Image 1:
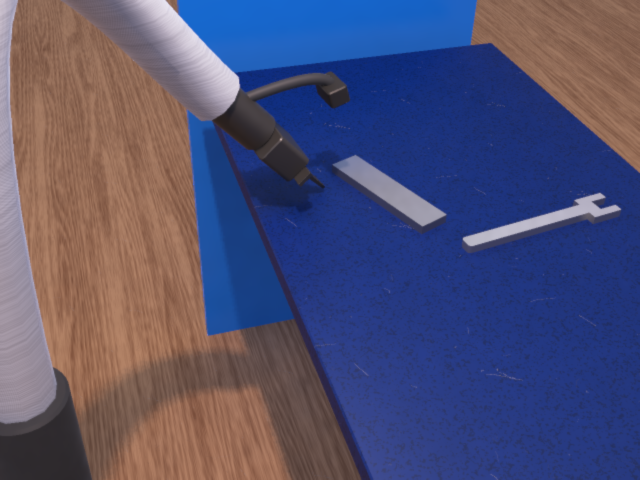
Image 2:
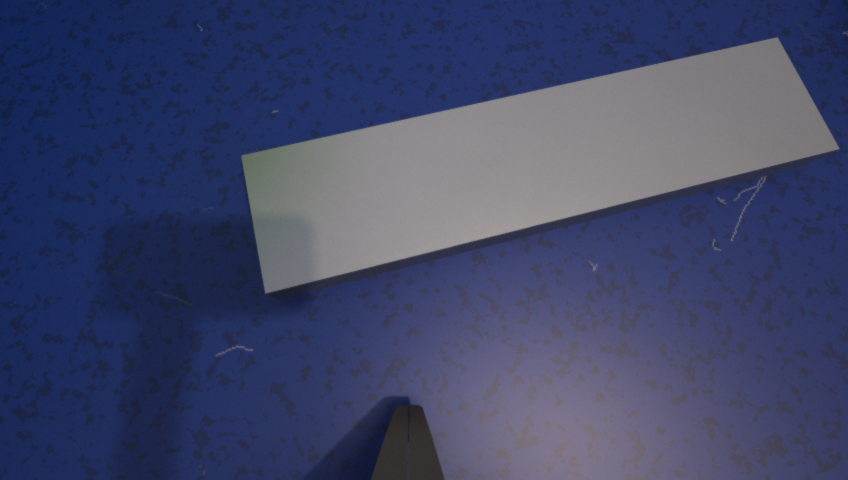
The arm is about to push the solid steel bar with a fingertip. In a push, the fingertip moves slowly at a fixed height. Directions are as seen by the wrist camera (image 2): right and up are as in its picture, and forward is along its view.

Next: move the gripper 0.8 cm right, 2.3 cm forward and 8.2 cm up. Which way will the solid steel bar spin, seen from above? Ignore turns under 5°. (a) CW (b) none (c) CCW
a

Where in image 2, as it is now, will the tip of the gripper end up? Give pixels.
(436, 124)

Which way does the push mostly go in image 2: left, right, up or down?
up

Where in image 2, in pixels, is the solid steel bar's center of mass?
(542, 161)
